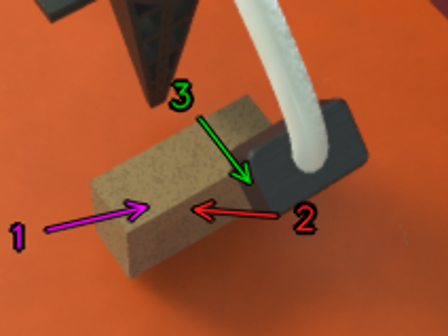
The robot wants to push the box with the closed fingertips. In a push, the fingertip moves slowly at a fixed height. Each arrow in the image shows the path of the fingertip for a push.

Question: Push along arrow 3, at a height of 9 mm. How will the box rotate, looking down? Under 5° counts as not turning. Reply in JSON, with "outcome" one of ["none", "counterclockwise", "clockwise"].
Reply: {"outcome": "clockwise"}
